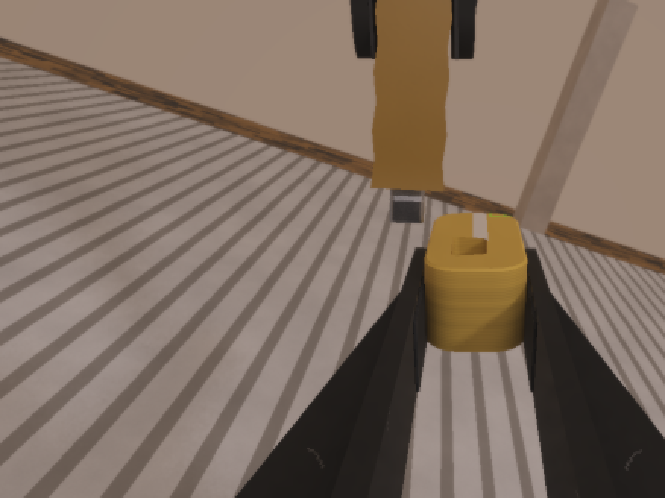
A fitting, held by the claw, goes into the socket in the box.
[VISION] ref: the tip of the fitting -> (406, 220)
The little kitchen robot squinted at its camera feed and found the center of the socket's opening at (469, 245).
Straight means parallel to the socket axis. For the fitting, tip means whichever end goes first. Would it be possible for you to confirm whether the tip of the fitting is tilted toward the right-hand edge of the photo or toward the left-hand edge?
It is tilted toward the left-hand edge.
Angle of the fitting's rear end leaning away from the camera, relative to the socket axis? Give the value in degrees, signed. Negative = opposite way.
10.6
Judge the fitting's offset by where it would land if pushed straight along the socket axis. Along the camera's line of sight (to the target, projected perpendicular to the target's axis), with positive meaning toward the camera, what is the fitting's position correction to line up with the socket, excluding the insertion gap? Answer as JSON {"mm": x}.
{"mm": -5.5}
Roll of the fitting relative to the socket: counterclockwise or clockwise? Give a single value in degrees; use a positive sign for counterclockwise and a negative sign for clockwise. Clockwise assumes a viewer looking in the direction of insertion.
7.0
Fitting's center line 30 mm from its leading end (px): (412, 42)
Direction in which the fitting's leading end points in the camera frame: [-0.06, 0.99, 0.16]
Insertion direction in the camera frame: [-0.01, 0.94, 0.34]
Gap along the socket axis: 6.7 mm
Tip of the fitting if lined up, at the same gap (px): (469, 211)
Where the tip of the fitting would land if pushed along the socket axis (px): (407, 256)
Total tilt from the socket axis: 11.2°
